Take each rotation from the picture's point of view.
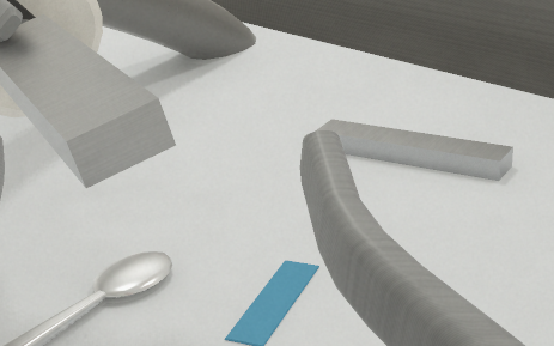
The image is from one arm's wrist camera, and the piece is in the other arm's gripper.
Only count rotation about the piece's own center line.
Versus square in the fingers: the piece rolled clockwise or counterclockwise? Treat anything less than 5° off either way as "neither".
Clockwise

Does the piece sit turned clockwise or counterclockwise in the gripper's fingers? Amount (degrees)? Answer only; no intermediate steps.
26.1° clockwise
